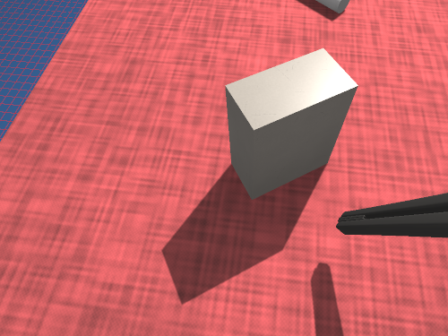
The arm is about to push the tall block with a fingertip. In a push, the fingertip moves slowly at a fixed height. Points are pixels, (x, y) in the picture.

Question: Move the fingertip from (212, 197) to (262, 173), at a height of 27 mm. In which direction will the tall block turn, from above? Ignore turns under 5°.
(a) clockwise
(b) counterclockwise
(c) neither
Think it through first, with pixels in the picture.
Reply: In the picture, it goes mostly right.
The center of mass is at (284, 130). Projected to the push's height, it's at (283, 138).
The push's line passes below the center of mass.
Pushing right, below the center of mass, turns it counterclockwise.
Answer: b
